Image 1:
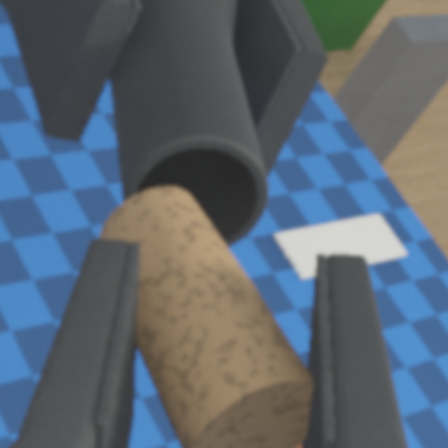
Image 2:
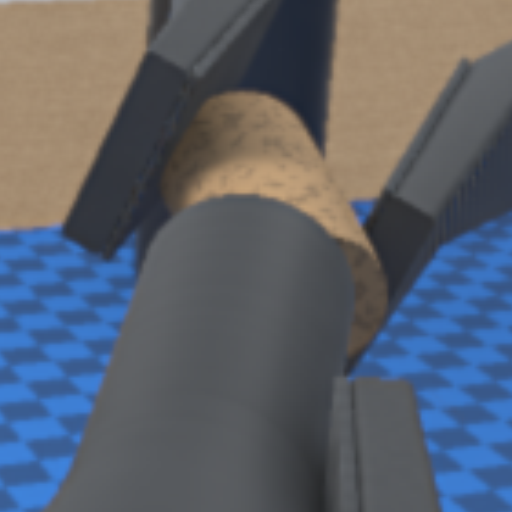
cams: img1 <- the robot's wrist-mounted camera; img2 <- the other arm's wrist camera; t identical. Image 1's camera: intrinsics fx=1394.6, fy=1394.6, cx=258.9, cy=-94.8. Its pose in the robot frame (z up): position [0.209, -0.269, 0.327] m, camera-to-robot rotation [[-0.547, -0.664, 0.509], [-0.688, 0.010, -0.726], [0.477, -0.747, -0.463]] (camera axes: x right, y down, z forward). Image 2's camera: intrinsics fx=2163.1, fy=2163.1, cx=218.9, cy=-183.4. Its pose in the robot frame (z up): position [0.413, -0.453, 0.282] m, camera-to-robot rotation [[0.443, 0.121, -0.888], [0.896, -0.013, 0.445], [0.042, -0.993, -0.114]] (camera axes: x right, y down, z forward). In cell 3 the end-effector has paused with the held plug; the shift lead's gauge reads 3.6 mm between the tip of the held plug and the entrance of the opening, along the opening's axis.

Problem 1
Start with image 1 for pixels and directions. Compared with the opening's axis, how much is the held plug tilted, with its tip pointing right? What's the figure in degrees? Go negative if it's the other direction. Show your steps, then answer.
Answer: Tip at (147, 225)
20 mm back along its center line: (224, 370)
If it were straight, that would be at (164, 354)
The difference has a component of 57.0 px right
At about 10.31 px/mm, that's 57.0 / 10.31 = 5.5 mm
Its tail end leans asin(5.5 / 20) = 16° that way, so its tip points left
Answer: -16
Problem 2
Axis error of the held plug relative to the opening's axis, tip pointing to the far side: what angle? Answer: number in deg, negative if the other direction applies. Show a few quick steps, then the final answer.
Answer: If it were straight, the held plug would be seen about 38° from end-on
It's seen about 53° from end-on
Its tail end leans 53 - 38 = 15° to the far side, so its tip points to the near side
Answer: -15
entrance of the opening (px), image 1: (197, 199)
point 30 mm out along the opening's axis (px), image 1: (233, 394)
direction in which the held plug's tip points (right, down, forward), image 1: [-0.44, -0.56, 0.71]
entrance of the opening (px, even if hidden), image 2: (248, 288)
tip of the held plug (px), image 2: (318, 303)
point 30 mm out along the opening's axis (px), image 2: (290, 123)
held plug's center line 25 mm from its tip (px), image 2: (241, 176)
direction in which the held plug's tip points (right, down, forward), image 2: [0.23, 0.24, -0.94]
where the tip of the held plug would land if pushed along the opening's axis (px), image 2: (313, 326)
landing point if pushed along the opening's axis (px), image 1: (144, 205)
